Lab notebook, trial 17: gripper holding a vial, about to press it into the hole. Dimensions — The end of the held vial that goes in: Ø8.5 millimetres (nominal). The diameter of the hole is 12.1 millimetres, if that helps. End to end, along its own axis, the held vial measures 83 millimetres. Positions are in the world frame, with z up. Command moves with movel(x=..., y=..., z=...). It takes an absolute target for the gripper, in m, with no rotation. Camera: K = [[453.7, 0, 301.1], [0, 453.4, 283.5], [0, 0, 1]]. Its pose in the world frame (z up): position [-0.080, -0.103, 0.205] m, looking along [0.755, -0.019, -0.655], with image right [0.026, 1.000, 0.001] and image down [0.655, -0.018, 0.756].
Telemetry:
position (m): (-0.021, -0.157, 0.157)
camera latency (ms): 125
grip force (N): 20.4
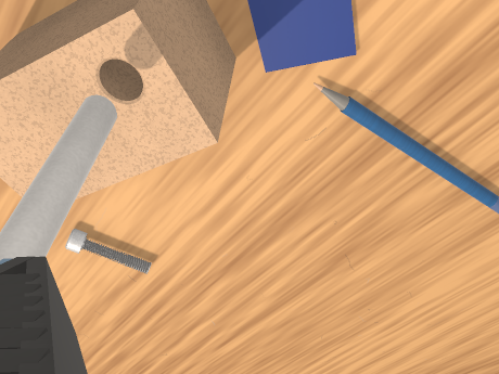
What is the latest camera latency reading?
125 ms
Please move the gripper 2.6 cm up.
movel(x=-0.021, y=-0.157, z=0.183)
